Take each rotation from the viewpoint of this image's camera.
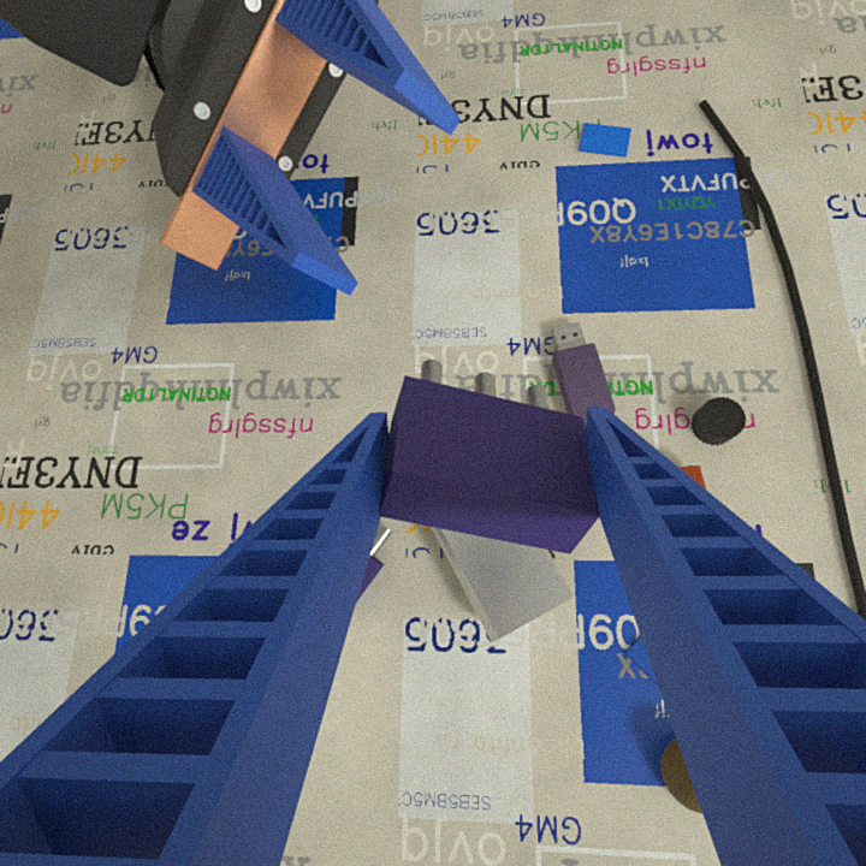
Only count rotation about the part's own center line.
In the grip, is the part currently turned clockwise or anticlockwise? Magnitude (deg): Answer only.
Clockwise, 19 degrees
